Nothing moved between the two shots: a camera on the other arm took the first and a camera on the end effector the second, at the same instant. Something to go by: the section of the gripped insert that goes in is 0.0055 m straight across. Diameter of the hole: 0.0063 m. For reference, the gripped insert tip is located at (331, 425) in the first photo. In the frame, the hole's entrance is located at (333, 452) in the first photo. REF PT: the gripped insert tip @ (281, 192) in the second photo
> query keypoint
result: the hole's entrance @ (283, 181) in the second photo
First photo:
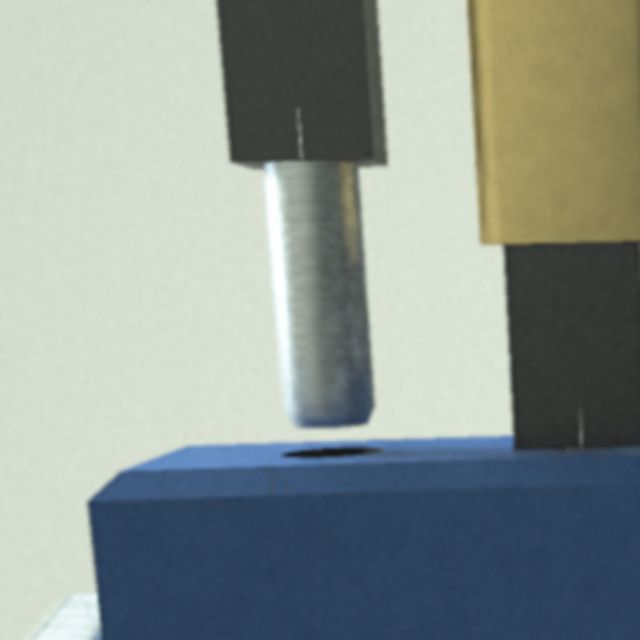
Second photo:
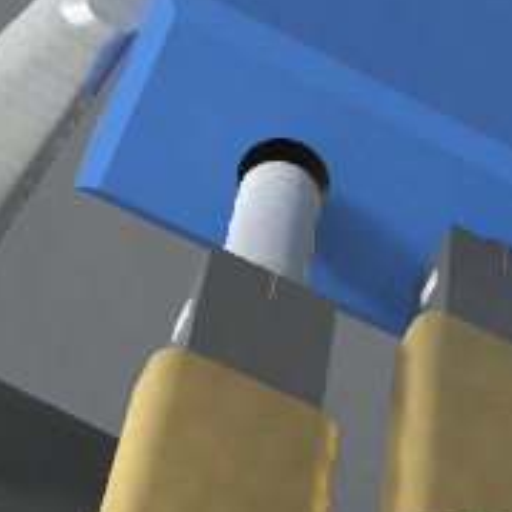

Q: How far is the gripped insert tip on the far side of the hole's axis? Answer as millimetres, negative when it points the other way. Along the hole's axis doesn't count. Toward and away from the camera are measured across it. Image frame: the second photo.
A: 0

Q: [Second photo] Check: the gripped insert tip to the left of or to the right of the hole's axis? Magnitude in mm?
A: 0 mm

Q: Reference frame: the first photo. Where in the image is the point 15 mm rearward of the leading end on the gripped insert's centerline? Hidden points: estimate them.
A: (312, 175)

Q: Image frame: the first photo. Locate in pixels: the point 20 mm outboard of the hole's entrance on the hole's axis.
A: (308, 117)

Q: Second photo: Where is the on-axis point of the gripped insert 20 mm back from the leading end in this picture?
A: (249, 345)

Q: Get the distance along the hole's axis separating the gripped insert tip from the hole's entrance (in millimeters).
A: 2 mm

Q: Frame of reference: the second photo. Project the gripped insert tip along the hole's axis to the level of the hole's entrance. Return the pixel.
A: (283, 181)

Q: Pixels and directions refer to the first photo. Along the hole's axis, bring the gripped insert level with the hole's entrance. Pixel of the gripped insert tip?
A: (333, 452)

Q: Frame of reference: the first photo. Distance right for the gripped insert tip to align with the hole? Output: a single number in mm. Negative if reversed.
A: 0
